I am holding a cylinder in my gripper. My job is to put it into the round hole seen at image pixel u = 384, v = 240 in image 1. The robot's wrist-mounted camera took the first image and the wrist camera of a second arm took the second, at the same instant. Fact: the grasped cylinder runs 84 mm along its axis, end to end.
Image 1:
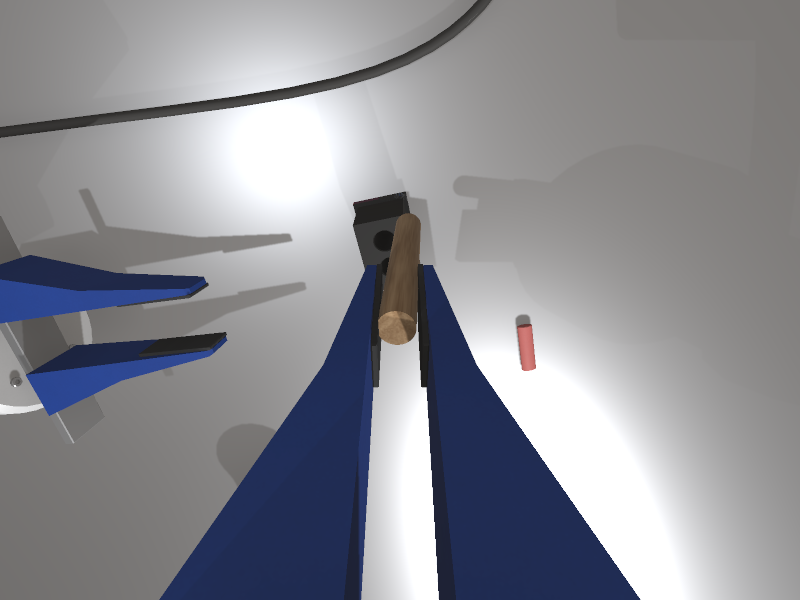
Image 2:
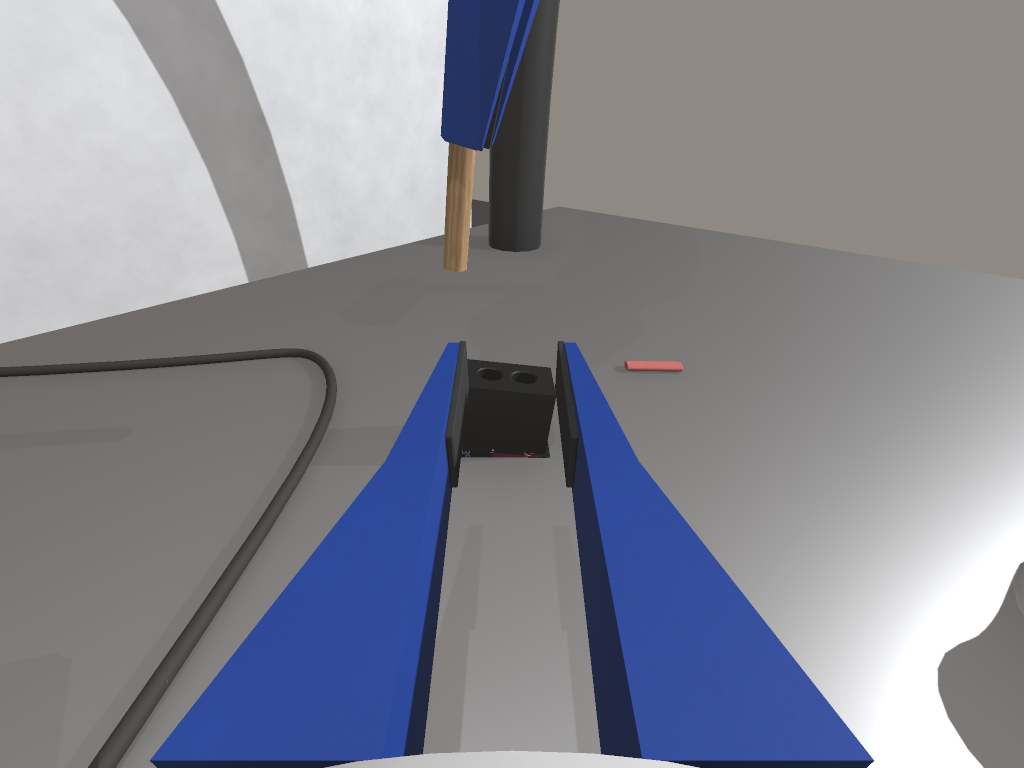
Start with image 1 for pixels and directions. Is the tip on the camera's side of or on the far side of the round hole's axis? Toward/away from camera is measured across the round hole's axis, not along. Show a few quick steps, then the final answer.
Image 1: tip at [408, 225], round hole at [384, 240]
Image 2: tip at [454, 267], round hole at [490, 373]
Let g be the gap along the axis, d the offset away from image 1's camera, and s the offset to the right in image 1
s ≈ 11.6 mm
In image 1 it looks -7.7 mm out along the axis: 0.37 g + 0.93 d - 0.06 s = -7.7
In image 2 it looks 46.4 mm out along the axis: 0.89 g - 0.09 d + 0.46 s = 46.4
Solving: g = 43.6 mm, d = -24.9 mm
Answer: camera's side
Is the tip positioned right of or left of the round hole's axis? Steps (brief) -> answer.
Tip at [408, 225], round hole at [384, 240]
Gap along the axis ≈ 43.9 mm
Pushed straight in, it lands at [407, 197]
Its miss has a component of 21.3 px right
Scale that way ≈ 1.84 px/mm
Offset = 21.3 / 1.84 = 11.6 mm
Answer: right
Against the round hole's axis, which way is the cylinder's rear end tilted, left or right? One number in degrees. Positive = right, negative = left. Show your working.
Tip at [408, 225]
50 mm back along its center line: [402, 274]
If it were straight, that would be at [410, 274]
The difference has a component of 8.2 px left
At about 2.92 px/mm, that's 8.2 / 2.92 = 2.8 mm
Its rear end leans asin(2.8 / 50) = 3° that way, so its tip points right
Answer: -3
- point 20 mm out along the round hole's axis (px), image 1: [383, 255]
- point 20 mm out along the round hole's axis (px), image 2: [495, 335]
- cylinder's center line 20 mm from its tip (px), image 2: [457, 223]
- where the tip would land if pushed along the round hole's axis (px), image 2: [448, 353]
